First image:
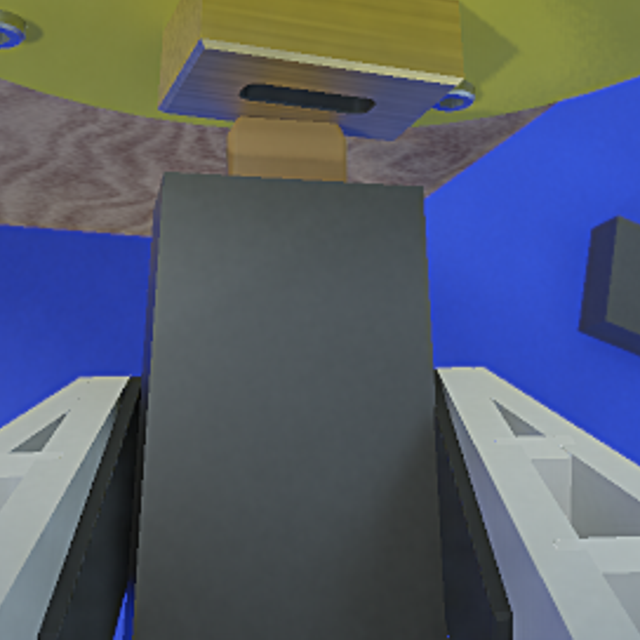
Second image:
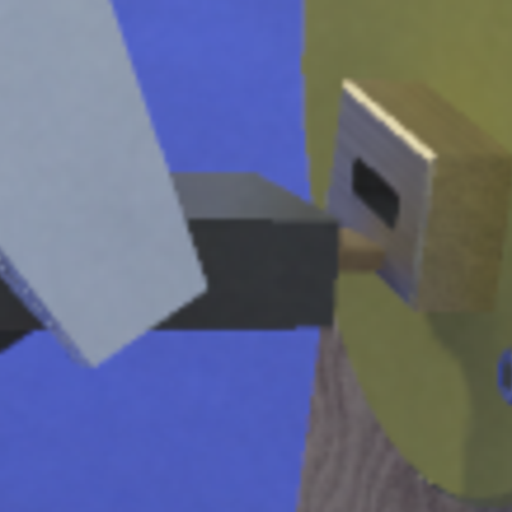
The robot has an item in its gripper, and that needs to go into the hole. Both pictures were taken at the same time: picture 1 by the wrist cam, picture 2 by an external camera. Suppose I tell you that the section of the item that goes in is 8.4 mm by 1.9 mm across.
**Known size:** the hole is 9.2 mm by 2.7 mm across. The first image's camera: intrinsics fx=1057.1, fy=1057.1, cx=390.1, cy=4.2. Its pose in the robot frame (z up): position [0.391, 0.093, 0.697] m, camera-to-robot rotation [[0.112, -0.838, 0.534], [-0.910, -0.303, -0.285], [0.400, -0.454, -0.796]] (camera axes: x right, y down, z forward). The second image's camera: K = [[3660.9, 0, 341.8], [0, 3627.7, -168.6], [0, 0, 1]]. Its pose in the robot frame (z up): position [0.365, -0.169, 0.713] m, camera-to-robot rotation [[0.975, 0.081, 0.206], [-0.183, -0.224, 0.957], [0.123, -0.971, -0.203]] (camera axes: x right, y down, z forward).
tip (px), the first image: (287, 124)
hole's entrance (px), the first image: (308, 99)
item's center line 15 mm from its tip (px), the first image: (285, 340)
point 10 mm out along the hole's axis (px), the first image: (308, 243)
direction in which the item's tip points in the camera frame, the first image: [-0.04, -0.88, 0.48]
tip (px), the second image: (365, 248)
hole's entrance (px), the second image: (374, 192)
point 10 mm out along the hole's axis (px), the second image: (243, 191)
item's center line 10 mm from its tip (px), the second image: (234, 248)
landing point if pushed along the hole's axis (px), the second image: (367, 248)
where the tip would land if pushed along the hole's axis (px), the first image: (287, 122)
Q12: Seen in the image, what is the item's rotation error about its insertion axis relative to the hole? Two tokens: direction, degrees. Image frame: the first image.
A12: anticlockwise 8
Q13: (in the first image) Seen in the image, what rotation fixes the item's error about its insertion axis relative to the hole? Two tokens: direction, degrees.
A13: clockwise 8
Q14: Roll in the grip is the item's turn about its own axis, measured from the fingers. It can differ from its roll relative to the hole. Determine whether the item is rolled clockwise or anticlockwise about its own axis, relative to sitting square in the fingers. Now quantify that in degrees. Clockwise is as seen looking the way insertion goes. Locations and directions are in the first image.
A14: 11° clockwise
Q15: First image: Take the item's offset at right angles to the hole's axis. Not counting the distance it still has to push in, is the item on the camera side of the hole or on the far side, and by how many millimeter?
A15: On the far side, 4 mm.
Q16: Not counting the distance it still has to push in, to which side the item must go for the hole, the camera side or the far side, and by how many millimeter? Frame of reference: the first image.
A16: To the camera side, 4 mm.
